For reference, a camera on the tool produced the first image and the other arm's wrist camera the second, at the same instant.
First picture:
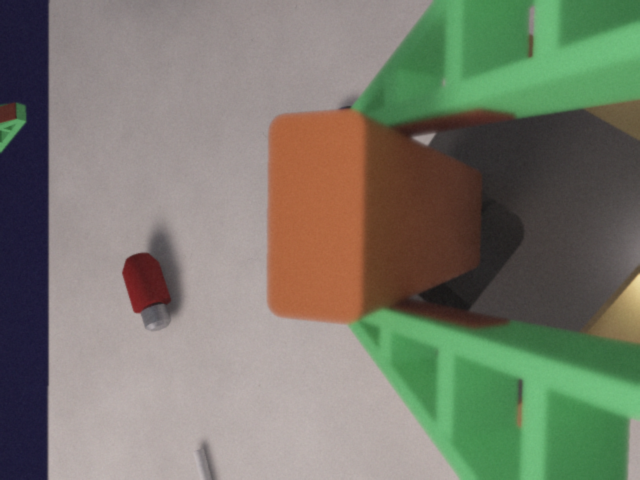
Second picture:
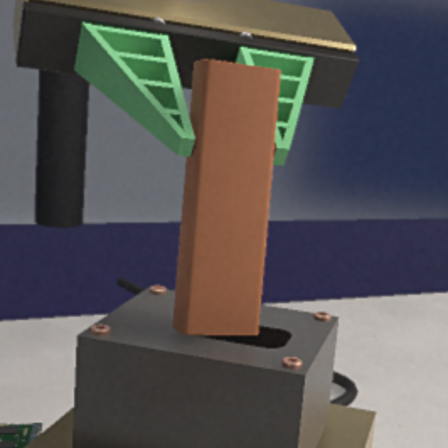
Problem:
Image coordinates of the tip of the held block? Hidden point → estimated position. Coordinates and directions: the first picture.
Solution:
(455, 219)
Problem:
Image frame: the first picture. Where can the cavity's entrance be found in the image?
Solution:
(462, 255)
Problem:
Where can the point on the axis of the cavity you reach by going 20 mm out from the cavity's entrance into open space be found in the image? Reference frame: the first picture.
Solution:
(434, 254)
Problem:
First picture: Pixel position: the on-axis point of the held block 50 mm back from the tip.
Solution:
(400, 218)
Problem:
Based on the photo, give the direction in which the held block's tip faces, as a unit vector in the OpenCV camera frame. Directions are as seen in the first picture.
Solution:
[0.43, -0.03, 0.90]
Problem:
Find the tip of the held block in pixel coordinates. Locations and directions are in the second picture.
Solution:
(215, 331)
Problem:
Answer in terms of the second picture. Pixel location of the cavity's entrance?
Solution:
(240, 332)
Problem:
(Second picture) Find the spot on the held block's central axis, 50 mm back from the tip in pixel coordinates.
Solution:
(227, 181)
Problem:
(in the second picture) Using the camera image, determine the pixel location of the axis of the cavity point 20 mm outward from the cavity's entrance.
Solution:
(245, 276)
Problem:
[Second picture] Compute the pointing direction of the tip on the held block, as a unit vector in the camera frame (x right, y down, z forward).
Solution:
[-0.09, 0.99, 0.05]
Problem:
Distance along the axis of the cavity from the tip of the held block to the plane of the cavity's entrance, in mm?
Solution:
1.8 mm
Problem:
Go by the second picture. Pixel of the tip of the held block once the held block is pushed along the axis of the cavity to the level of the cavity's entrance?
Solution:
(214, 336)
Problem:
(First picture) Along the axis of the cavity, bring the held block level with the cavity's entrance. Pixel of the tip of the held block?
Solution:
(457, 219)
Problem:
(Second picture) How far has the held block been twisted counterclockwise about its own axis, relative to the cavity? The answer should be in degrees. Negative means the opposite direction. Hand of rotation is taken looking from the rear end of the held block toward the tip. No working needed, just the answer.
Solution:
35
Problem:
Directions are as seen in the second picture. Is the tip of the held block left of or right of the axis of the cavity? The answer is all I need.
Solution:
left
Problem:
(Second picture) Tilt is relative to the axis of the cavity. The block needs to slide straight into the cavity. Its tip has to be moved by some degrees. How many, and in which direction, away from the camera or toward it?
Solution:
9 degrees, away from the camera.
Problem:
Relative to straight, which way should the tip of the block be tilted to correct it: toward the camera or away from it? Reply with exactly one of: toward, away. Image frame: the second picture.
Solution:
away
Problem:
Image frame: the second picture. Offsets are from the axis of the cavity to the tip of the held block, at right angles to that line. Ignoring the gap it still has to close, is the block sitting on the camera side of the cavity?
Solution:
Yes
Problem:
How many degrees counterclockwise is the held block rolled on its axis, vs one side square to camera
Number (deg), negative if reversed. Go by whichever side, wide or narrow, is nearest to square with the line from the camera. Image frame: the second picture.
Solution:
19
